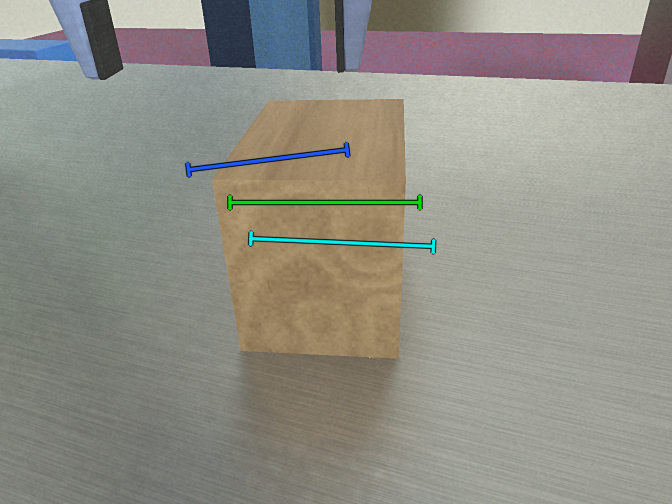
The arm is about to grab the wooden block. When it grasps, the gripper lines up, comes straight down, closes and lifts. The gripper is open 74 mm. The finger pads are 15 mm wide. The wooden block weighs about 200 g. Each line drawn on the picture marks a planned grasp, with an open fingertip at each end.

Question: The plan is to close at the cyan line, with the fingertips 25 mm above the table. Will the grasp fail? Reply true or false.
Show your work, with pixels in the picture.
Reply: Open fingertips: [250, 238] and [433, 246]
Way in: clear.
The fingers overlap it by 45 mm from their tips.
Width at the pads: 58 mm
Once gripped, the pads press on it head-on.
Weight: about 200 g
Center of mass: [327, 216], 3 mm horizontally from the middle of where it's gripped
The pads can hold that.
Answer: false
